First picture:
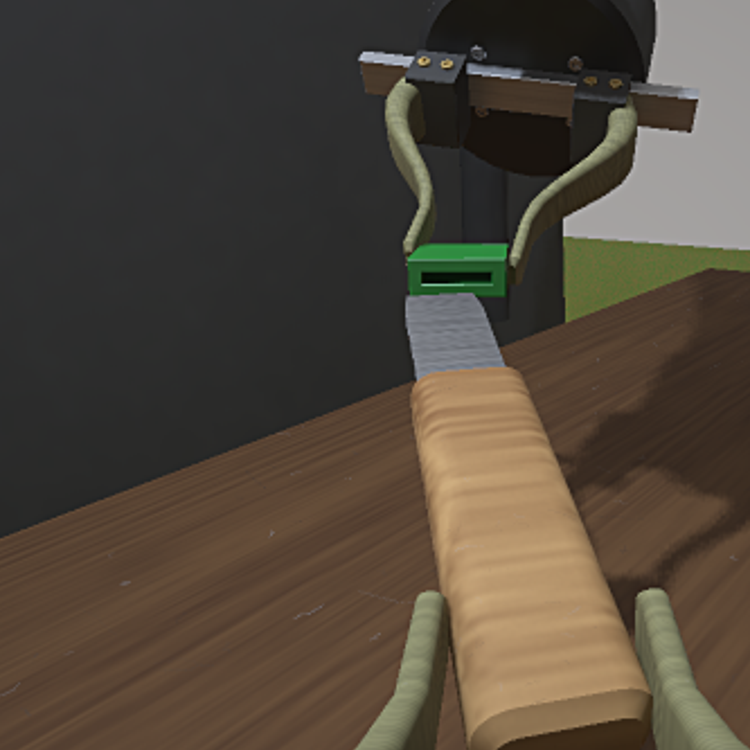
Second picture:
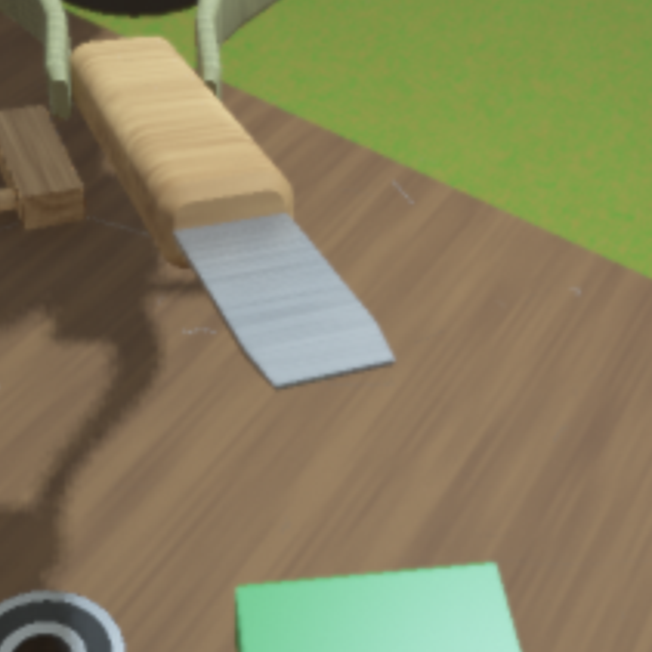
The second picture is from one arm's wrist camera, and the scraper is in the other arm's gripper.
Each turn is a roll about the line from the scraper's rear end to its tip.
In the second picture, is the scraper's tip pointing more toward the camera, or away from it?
toward
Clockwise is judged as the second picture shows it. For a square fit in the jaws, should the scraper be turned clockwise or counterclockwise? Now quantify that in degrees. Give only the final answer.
clockwise, 3 deg
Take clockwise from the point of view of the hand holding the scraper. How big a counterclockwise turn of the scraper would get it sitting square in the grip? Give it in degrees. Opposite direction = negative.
+3
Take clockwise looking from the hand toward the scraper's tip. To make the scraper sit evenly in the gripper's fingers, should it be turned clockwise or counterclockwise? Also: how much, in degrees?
counterclockwise, 3 deg
